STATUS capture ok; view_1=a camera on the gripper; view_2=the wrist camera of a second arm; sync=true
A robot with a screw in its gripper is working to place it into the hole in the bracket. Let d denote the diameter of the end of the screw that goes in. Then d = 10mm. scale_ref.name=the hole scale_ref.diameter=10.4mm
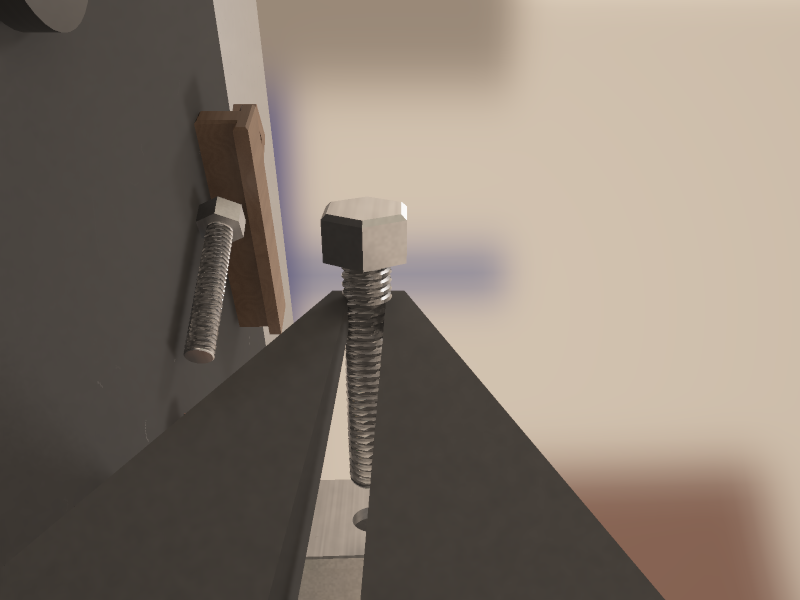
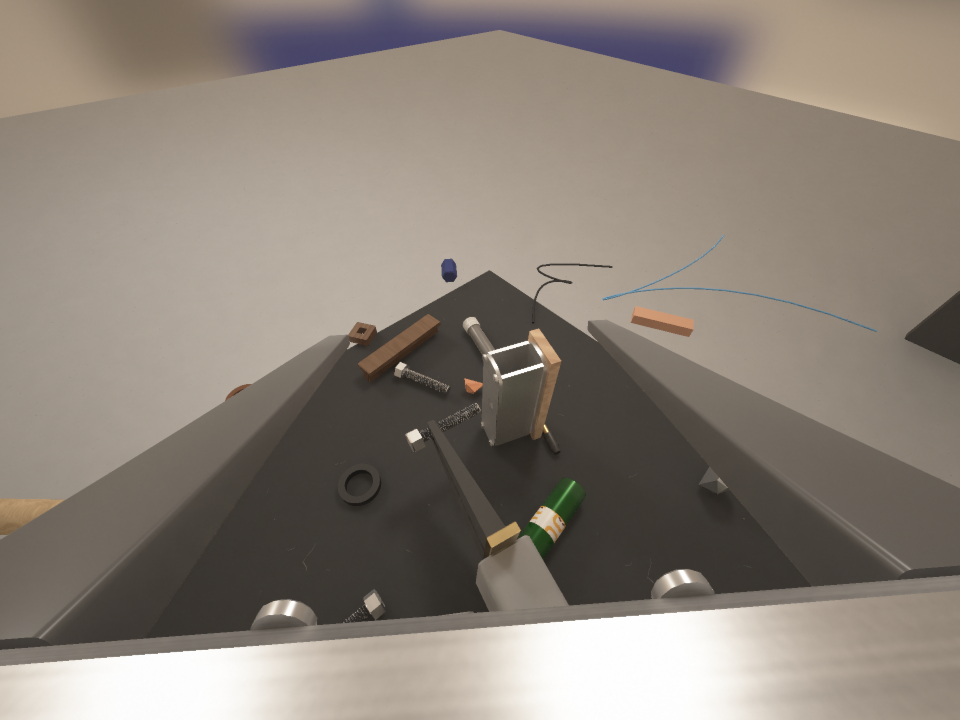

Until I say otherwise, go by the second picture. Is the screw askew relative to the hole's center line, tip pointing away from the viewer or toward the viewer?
Away
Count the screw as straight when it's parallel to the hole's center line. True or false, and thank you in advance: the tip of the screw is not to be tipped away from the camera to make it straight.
True
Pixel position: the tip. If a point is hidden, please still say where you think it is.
[478, 407]
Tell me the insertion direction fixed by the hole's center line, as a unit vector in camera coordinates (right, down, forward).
[0.93, -0.27, 0.25]
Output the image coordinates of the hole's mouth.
[490, 402]
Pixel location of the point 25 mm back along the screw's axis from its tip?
[452, 421]
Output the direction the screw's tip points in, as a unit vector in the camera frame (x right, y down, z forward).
[0.84, -0.40, 0.36]
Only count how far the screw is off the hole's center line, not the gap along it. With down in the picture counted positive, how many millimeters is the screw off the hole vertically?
0.9 mm
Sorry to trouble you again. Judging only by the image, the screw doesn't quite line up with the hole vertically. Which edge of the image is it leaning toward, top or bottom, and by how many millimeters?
Bottom, 0.9 mm
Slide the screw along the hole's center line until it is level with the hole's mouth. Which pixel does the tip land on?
[490, 403]
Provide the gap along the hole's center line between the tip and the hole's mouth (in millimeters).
11.7
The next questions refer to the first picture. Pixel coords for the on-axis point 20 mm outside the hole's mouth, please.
[373, 441]
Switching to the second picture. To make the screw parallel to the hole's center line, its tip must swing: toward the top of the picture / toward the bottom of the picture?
Down
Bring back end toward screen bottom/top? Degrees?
Toward screen top, 9°
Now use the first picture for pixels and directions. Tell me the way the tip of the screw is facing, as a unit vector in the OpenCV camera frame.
[0.00, 0.90, 0.43]
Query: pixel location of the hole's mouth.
[374, 519]
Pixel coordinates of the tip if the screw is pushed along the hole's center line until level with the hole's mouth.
[372, 520]
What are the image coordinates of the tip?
[371, 475]
